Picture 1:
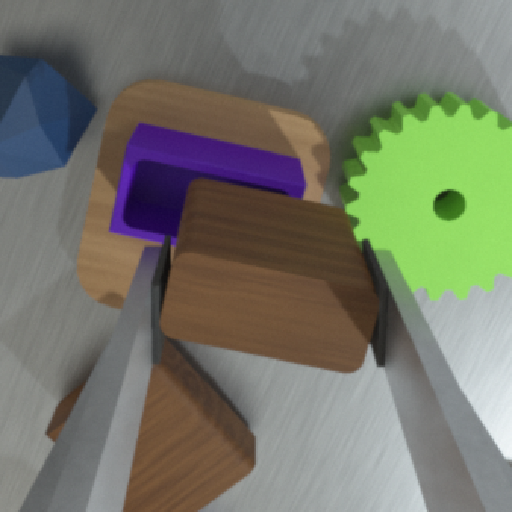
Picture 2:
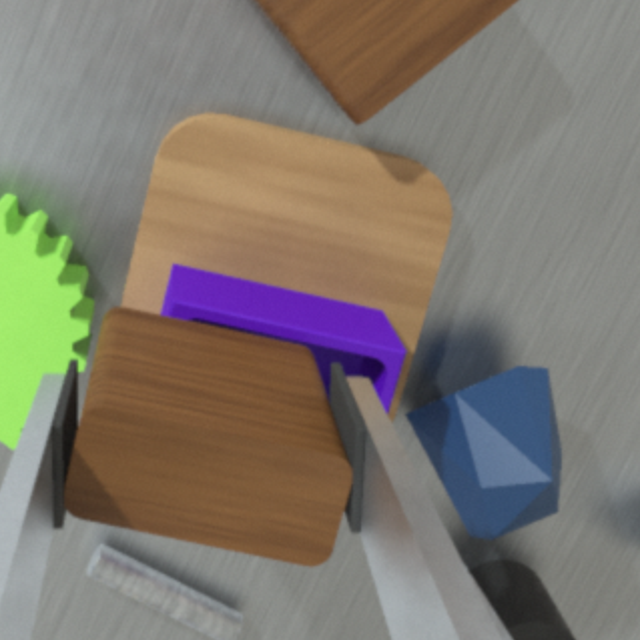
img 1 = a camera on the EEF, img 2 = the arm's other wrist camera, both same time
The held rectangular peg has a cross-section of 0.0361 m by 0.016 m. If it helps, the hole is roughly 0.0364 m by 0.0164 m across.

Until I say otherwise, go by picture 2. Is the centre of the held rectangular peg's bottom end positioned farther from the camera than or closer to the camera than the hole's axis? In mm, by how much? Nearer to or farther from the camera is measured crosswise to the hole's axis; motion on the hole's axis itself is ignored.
closer, 5 mm
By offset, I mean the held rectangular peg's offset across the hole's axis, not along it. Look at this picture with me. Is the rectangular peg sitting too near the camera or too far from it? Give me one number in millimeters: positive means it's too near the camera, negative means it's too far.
+5 mm
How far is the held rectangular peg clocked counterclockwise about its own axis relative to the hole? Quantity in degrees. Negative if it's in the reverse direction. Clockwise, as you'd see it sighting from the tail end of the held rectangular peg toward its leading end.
0
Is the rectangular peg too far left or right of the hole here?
left
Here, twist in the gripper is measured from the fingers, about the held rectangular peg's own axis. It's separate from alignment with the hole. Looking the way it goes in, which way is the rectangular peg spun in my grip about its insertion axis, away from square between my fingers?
Clockwise
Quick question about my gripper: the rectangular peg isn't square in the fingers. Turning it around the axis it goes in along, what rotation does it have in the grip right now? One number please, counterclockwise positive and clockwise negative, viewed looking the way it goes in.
-12°
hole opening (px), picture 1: (206,209)
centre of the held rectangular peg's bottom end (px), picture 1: (263,226)
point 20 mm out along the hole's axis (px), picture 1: (202,242)
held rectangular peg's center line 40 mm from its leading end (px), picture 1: (269,311)
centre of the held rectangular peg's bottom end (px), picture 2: (201,370)
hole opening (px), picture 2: (275,382)
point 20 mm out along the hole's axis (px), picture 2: (286,433)
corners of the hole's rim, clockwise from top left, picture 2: (181,314), (391,361), (365,448), (159,403)
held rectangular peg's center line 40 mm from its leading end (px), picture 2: (207,484)
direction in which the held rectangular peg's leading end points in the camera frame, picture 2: [0.00, -0.19, 0.98]
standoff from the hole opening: 3 mm
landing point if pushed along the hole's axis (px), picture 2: (201,364)
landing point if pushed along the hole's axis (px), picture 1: (263,222)
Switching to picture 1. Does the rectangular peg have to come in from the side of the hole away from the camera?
Yes
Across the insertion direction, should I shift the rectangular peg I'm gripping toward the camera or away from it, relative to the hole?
I should shift it toward the camera.
